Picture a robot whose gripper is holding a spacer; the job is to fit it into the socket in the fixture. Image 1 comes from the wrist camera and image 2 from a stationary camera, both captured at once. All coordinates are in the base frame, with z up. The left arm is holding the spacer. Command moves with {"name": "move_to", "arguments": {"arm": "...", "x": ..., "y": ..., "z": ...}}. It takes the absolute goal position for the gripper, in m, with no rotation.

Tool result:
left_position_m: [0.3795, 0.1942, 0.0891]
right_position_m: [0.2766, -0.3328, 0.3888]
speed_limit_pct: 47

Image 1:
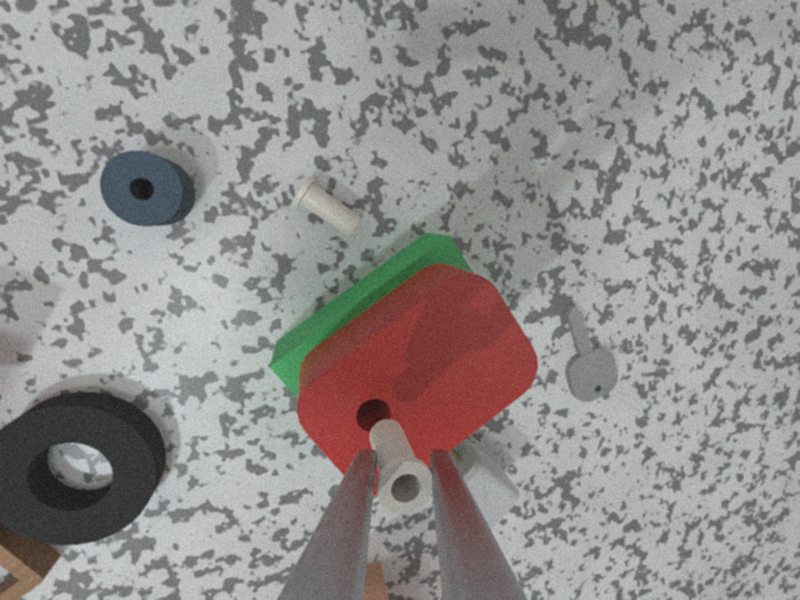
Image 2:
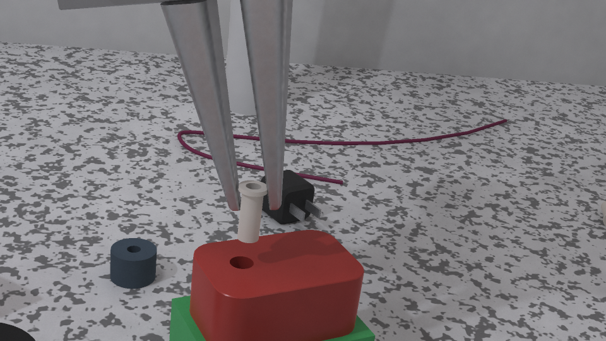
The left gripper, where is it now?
[0.3795, 0.1942, 0.0891]
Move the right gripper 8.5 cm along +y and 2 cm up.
{"name": "move_to", "arguments": {"arm": "right", "x": 0.2766, "y": -0.2478, "z": 0.4088}}
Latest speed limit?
47%
